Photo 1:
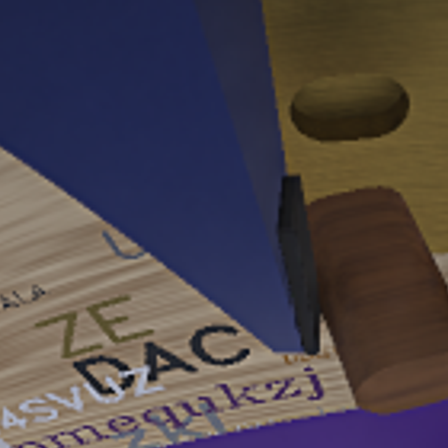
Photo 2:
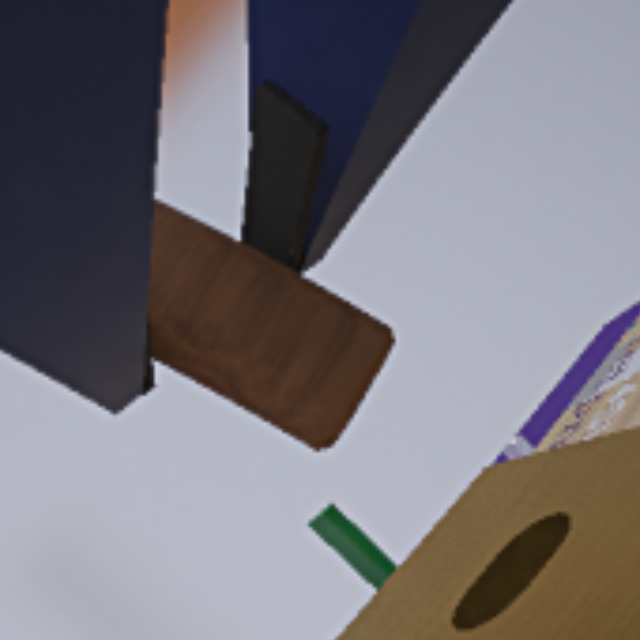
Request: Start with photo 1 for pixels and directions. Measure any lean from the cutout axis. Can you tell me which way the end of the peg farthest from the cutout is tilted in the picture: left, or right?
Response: Right
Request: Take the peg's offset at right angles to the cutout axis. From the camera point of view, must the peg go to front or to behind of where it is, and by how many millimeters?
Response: To front, 2.5 mm
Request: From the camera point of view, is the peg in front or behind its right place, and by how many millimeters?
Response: Behind, 2.5 mm
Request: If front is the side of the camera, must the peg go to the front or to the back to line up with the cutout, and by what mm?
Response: To the front, 2.5 mm.
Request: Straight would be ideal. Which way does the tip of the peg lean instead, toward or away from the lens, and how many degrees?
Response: Toward the lens, 8°
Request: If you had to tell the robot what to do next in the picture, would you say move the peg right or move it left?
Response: I'd say move it right.
